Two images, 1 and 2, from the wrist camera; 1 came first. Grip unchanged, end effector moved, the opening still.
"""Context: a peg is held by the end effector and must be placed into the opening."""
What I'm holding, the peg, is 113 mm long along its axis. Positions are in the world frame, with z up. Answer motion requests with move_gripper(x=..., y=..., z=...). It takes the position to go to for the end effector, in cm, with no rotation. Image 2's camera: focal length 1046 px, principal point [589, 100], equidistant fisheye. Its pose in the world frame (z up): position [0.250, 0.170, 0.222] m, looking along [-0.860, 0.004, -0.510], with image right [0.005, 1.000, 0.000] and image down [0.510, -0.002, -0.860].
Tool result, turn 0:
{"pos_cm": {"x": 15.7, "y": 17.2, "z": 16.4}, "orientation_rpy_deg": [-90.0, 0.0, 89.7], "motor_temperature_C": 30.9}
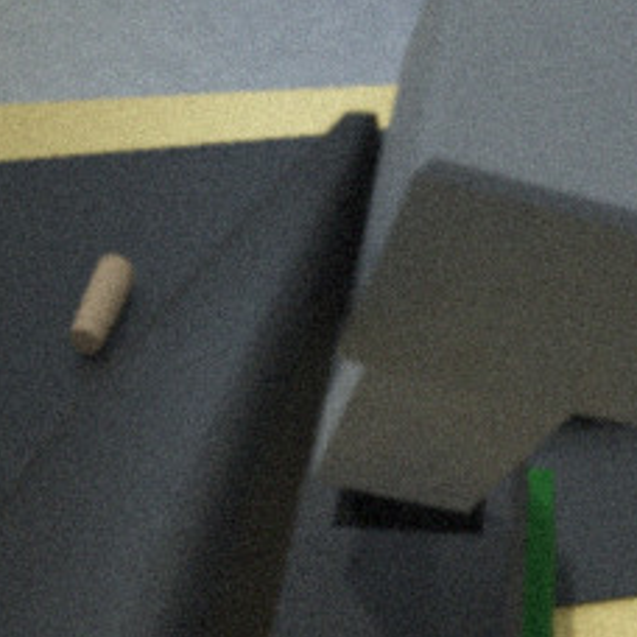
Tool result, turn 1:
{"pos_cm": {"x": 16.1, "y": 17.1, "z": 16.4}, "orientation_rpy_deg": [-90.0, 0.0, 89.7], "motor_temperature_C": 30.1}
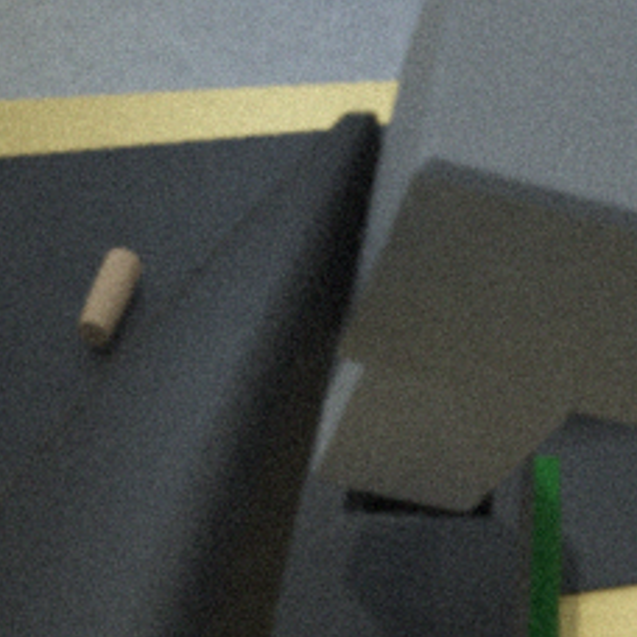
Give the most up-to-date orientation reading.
[-90.0, 0.0, 89.7]
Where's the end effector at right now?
{"x": 16.1, "y": 17.1, "z": 16.4}
